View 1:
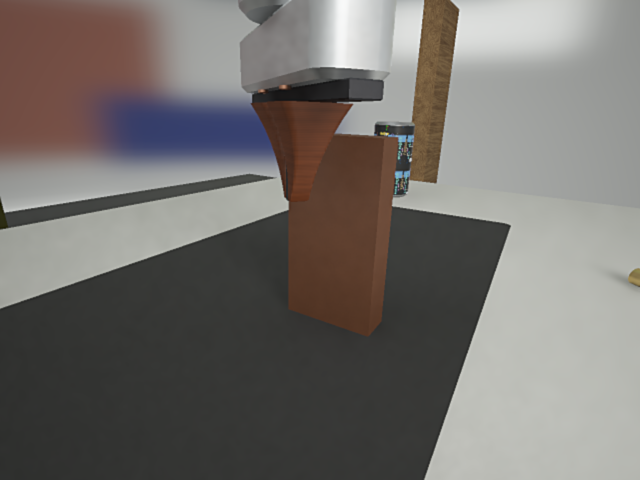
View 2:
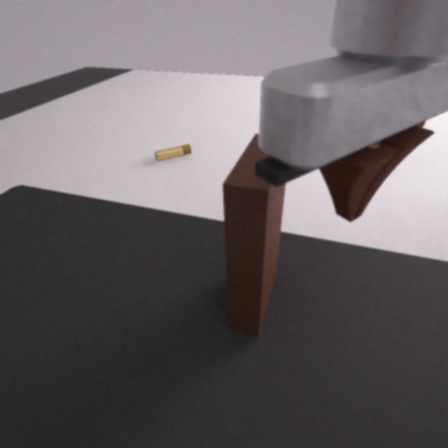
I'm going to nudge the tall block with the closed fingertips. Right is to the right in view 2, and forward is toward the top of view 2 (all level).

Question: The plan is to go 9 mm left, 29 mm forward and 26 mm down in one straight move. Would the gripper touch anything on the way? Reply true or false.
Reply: true
